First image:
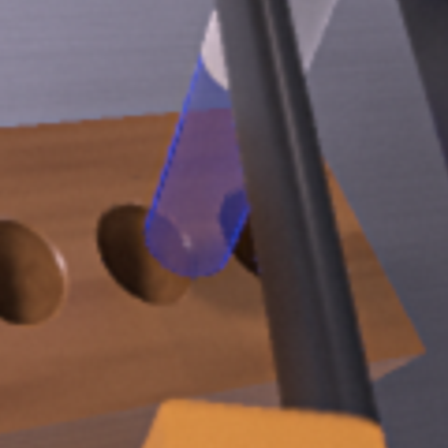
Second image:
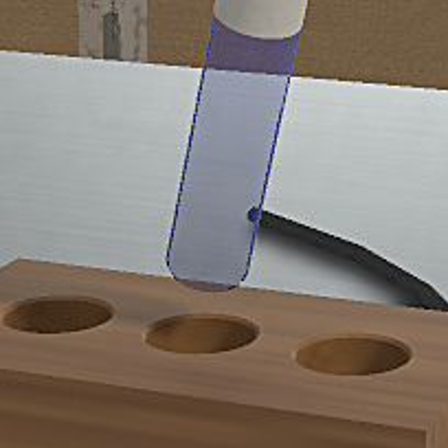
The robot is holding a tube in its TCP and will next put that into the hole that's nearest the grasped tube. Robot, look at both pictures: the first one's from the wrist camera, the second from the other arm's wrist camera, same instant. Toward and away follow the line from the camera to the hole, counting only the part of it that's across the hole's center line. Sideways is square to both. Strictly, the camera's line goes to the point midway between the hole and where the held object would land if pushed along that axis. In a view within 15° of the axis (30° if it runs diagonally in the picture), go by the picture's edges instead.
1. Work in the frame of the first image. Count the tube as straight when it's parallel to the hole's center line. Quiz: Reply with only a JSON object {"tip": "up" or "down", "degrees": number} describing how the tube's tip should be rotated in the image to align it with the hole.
{"tip": "up", "degrees": 16}
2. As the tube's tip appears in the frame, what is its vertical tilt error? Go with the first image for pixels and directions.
Tip tilted down
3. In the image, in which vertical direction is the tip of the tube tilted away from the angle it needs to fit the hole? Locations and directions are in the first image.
Down
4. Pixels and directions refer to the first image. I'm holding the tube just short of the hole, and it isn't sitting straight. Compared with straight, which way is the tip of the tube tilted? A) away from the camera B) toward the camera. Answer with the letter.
A
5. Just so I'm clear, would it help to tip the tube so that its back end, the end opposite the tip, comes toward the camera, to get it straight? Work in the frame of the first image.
No
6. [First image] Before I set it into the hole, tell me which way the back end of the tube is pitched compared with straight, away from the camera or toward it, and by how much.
Toward the camera by 11°
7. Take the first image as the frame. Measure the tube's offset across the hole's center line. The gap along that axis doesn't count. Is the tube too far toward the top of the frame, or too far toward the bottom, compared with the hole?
Too far toward the bottom
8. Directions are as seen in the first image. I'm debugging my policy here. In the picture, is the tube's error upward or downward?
Downward
